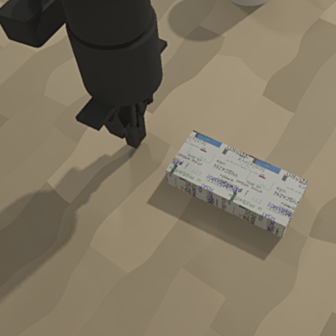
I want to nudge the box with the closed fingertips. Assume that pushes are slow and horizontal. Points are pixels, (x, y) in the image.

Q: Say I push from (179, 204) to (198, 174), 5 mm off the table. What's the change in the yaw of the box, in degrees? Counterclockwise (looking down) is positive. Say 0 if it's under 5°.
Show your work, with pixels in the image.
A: In the image, it goes mostly up.
The center of mass is at (236, 182). Projected to the push's height, it's at (235, 186).
The push's line passes left of the center of mass.
Pushing up, left of the center of mass, turns it clockwise.
Answer: -23
